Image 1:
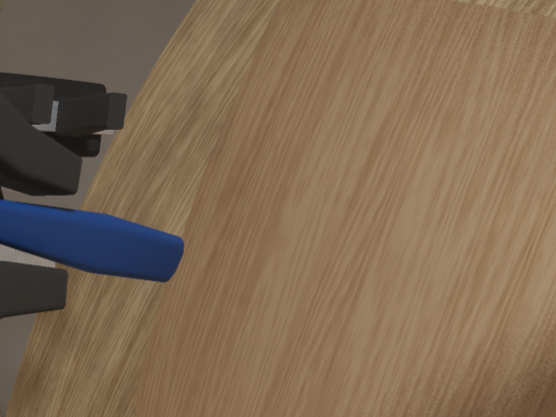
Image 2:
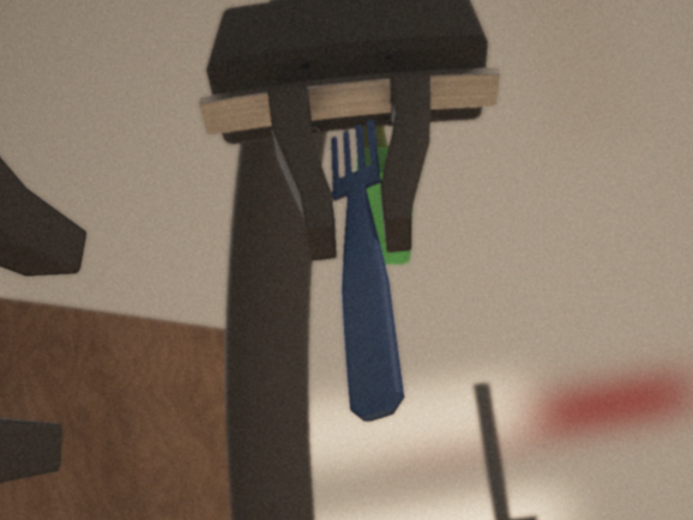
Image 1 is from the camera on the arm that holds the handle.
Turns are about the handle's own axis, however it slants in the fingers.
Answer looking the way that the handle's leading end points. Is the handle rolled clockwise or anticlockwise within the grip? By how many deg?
22 degrees clockwise

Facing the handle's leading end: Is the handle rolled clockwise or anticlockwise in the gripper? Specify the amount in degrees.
22 degrees anticlockwise

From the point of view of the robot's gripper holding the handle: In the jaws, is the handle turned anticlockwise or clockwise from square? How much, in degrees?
22 degrees clockwise

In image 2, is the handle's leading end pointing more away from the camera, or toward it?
Toward
